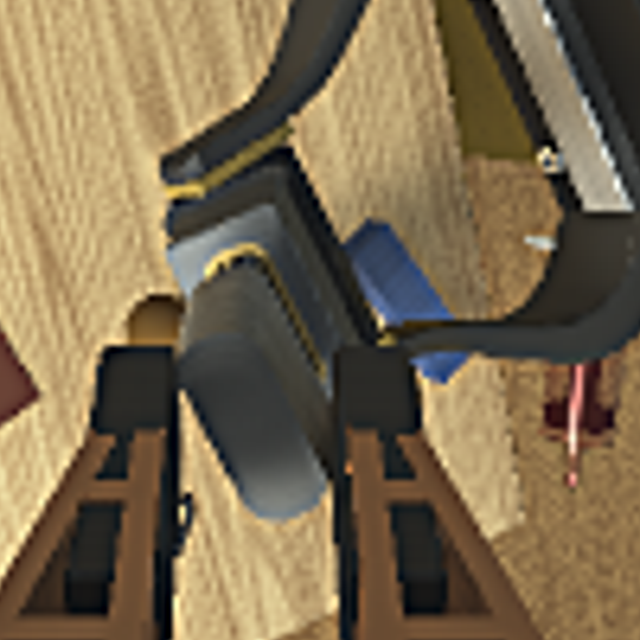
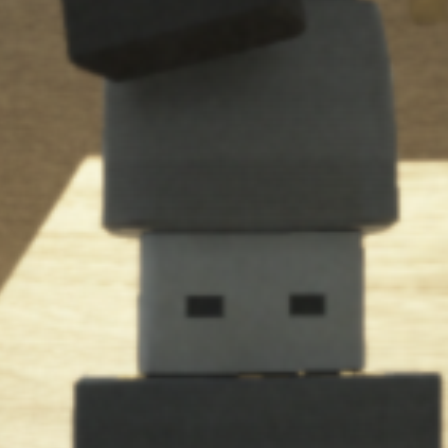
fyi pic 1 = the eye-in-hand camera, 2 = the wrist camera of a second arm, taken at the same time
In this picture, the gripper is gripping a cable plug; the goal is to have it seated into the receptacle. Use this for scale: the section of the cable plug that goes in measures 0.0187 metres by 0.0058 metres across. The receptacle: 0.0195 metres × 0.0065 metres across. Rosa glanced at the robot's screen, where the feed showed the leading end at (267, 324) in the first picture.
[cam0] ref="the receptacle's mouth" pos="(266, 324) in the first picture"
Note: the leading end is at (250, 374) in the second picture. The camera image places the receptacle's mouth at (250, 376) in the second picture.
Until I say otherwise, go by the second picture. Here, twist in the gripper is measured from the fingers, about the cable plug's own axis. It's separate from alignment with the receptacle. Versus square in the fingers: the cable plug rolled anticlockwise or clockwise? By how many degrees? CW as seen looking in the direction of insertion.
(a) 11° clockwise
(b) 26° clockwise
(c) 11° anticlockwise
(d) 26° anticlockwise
d

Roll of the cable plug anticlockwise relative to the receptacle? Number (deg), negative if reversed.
0

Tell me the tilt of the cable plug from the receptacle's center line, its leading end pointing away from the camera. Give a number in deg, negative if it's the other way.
0
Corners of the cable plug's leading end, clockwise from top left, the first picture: (214, 269), (255, 251), (319, 377), (278, 394)
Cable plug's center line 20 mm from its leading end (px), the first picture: (258, 388)
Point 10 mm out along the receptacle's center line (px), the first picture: (261, 354)
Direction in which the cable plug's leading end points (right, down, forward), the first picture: [0.06, -0.44, 0.90]
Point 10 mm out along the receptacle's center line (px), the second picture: (251, 257)
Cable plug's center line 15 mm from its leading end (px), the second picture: (250, 196)
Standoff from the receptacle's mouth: 0 mm
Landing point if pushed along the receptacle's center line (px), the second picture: (250, 376)
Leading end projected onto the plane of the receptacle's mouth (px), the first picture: (267, 323)

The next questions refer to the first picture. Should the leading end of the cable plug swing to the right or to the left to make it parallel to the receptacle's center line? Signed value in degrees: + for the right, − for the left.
0
